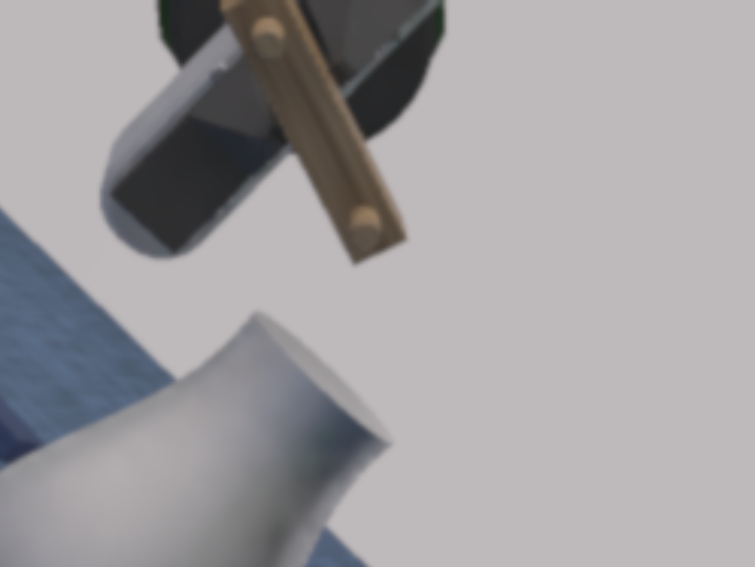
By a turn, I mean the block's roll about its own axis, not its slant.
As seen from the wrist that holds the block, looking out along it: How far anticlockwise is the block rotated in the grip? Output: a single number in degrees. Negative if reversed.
19.5
